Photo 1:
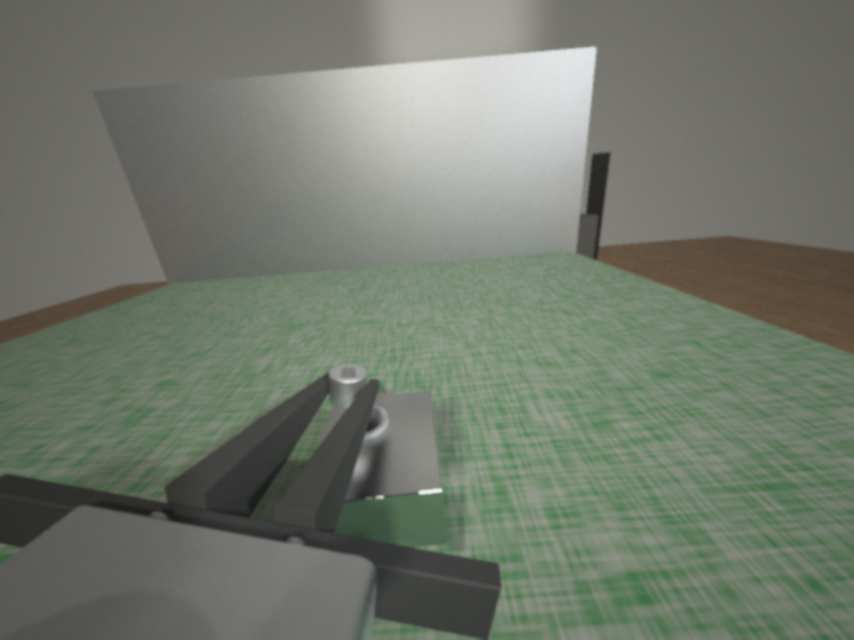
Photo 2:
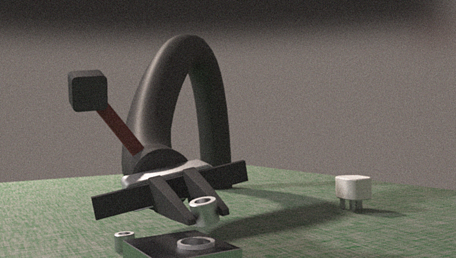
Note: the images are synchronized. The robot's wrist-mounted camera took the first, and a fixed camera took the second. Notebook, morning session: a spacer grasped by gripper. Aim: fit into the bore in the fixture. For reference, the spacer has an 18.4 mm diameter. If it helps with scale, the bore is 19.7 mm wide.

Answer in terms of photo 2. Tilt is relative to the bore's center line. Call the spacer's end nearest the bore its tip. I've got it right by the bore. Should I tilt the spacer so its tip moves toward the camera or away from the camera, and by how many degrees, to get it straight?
Tip toward the camera, 8°

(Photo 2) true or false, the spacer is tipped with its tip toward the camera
false

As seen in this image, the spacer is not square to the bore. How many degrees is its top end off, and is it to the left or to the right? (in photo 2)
8 degrees, to the left

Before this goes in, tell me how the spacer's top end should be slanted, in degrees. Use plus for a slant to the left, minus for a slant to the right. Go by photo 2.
-8°
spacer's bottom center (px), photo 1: (347,397)
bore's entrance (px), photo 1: (363,419)
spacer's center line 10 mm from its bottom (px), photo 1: (348,380)
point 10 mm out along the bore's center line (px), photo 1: (360,403)
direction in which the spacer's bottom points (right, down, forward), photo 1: [-0.11, 0.95, 0.30]
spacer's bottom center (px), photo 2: (206,221)
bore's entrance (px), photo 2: (196,241)
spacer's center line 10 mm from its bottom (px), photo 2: (203,207)
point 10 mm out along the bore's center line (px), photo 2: (195,226)
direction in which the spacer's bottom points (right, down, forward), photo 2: [0.16, 0.98, 0.15]
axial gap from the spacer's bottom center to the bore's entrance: 12 mm
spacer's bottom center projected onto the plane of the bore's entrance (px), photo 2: (206,240)
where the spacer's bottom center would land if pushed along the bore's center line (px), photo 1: (351,417)

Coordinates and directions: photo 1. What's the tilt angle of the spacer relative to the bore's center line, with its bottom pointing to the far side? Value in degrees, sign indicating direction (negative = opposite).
0

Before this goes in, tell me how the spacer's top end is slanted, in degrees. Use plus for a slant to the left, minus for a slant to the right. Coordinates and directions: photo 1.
-11°

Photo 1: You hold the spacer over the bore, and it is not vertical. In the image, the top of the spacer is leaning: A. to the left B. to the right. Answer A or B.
B
